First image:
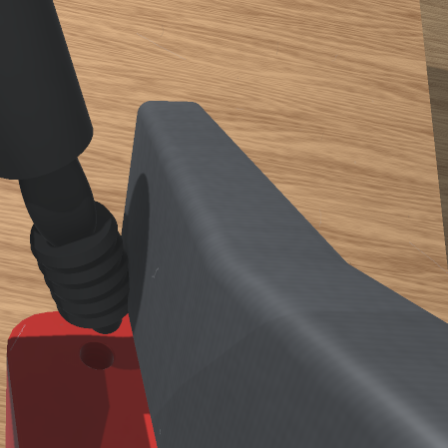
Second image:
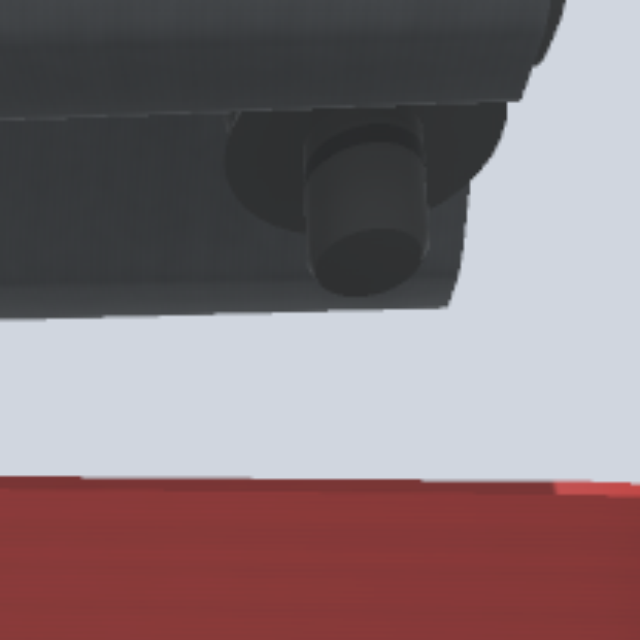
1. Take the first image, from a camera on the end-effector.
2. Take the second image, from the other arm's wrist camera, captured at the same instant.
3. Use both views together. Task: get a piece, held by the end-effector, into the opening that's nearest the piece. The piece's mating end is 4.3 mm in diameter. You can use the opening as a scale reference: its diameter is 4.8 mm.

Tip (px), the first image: (106, 321)
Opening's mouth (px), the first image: (96, 354)
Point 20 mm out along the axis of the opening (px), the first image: (111, 243)
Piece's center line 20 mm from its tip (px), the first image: (61, 204)
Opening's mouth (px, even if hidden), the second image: (445, 536)
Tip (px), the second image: (368, 263)
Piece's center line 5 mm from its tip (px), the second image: (362, 152)
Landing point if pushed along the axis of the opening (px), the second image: (352, 537)
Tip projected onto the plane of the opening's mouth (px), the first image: (99, 374)
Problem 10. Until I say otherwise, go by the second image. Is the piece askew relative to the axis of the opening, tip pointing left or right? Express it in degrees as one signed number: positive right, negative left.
6
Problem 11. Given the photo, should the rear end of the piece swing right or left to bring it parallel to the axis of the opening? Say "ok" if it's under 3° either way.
Right
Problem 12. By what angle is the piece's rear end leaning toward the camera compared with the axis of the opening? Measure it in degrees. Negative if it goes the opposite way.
-20
